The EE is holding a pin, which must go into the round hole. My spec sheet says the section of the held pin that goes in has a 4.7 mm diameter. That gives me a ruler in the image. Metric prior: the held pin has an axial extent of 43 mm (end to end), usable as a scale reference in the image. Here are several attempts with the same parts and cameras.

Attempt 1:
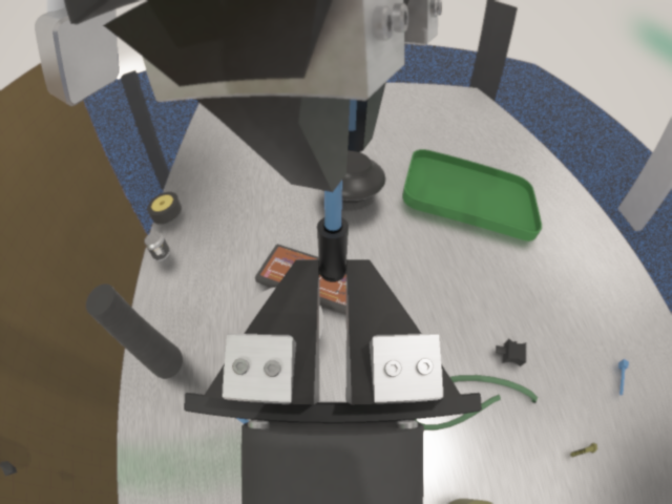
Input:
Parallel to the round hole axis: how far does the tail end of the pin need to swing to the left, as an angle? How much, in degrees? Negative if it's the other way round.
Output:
0

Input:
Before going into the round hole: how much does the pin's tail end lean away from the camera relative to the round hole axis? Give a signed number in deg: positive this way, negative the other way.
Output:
0

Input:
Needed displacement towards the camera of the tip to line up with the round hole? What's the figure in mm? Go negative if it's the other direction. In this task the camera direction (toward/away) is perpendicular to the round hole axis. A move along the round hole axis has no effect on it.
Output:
0.1

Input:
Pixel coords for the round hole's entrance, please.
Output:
[332, 226]

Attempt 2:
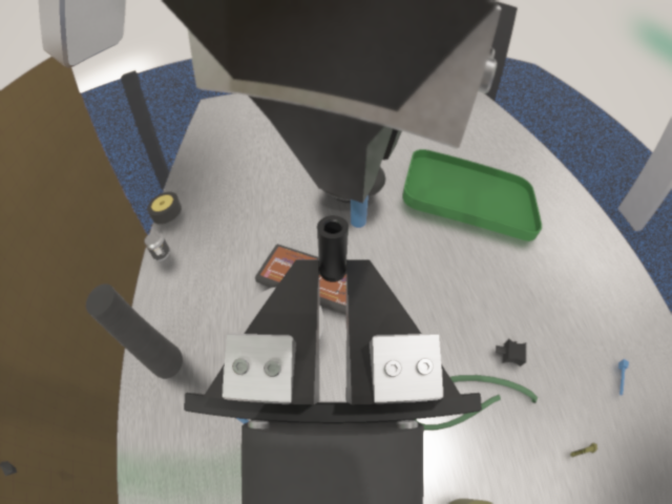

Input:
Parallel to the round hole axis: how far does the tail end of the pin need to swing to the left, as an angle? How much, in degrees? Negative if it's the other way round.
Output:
-2

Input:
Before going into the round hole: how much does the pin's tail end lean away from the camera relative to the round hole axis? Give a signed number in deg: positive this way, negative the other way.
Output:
-5

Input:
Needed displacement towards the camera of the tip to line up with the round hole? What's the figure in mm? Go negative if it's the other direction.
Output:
2.1

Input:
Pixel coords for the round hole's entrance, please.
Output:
[332, 226]
